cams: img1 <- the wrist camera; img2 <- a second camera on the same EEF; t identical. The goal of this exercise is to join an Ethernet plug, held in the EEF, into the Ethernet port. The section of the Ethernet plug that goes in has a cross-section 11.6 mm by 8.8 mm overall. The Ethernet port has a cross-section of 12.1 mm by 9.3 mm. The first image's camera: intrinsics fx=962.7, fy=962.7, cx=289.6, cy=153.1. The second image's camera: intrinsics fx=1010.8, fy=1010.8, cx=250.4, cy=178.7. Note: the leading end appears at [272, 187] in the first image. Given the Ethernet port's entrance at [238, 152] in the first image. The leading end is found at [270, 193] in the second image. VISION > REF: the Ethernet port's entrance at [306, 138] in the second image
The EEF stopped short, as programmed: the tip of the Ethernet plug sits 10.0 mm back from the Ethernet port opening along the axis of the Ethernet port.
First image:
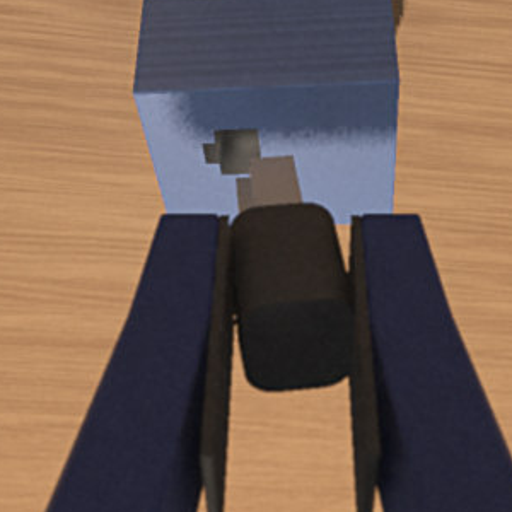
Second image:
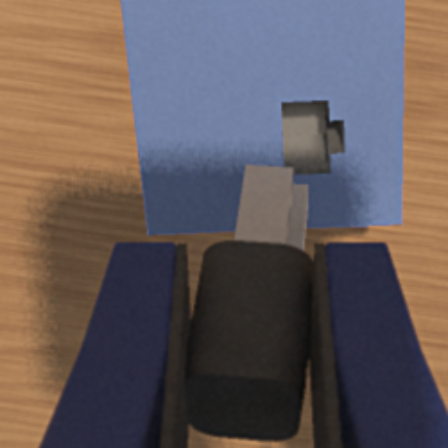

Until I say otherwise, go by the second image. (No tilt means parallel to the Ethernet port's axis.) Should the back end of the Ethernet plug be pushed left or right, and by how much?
Right, 7°

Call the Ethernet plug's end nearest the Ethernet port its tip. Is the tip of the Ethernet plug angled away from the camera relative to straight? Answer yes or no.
no

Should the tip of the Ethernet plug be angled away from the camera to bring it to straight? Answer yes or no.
yes

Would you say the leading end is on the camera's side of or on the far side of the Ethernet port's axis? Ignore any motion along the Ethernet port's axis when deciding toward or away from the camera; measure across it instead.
Far side

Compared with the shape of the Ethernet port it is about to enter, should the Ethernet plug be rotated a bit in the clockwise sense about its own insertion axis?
No

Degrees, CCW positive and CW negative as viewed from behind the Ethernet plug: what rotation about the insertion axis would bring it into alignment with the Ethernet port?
3°
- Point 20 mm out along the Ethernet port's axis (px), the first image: [236, 258]
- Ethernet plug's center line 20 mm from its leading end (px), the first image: [285, 269]
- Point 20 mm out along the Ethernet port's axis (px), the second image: [311, 200]
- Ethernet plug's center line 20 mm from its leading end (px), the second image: [255, 306]
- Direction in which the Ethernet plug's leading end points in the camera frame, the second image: [0.11, -0.73, 0.68]
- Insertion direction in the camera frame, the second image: [0.01, -0.44, 0.90]
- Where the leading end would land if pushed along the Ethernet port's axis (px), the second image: [269, 162]
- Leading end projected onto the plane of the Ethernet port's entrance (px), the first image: [272, 136]

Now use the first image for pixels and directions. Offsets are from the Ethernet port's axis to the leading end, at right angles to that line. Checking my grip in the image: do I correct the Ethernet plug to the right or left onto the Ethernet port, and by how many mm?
Left, 5.3 mm

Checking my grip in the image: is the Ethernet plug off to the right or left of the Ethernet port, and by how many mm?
Right, 5.3 mm
